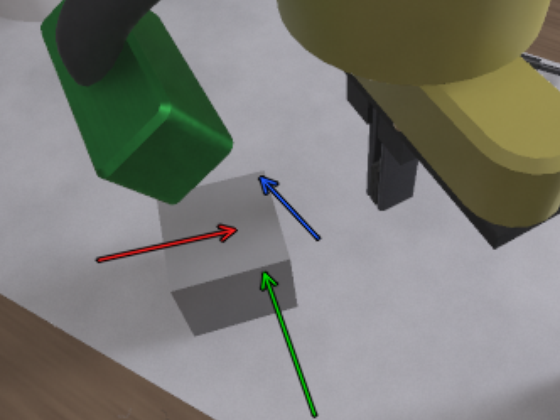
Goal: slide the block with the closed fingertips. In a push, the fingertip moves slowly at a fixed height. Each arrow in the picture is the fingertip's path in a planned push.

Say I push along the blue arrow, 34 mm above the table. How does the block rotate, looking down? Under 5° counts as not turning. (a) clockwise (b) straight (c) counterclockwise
c
